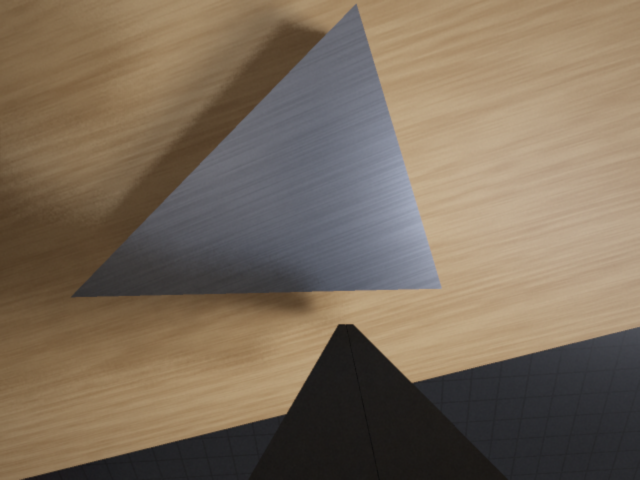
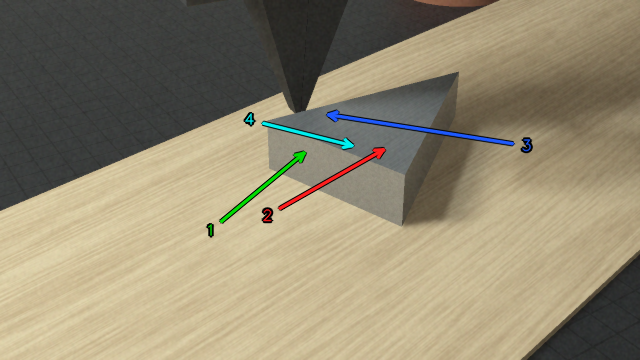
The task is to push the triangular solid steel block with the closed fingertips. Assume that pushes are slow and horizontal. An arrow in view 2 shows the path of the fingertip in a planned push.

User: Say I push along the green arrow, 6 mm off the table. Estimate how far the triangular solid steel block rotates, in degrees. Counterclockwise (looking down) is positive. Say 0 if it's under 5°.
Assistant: -22

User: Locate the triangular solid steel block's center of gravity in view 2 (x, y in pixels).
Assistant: (378, 142)
